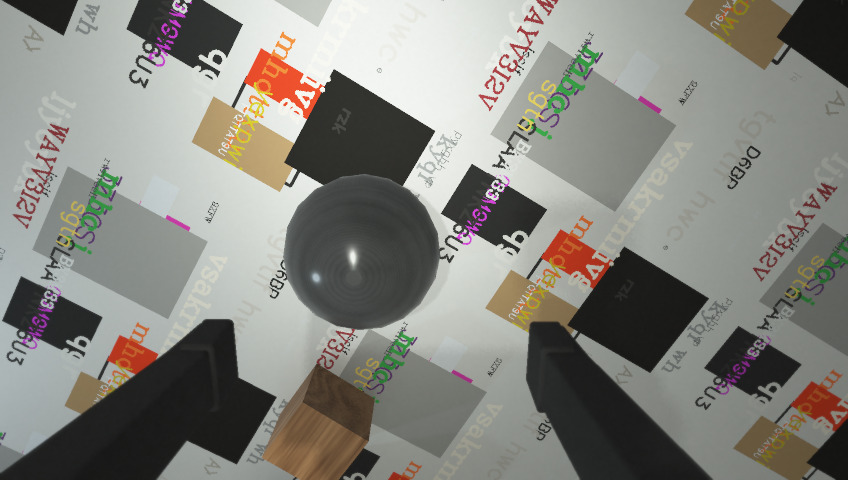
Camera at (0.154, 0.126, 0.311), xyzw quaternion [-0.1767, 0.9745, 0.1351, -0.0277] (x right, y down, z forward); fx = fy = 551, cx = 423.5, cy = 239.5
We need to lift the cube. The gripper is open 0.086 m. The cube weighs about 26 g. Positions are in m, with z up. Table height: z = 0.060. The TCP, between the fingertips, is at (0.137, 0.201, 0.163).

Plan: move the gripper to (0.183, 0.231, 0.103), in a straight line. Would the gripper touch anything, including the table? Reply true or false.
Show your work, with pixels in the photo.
Path of the gripper's tip: (382, 350) to (261, 308)
Height above the table: 0.103 m to 0.043 m
After 0.062 m, a finger hits the ball at (399, 294).
Answer: true
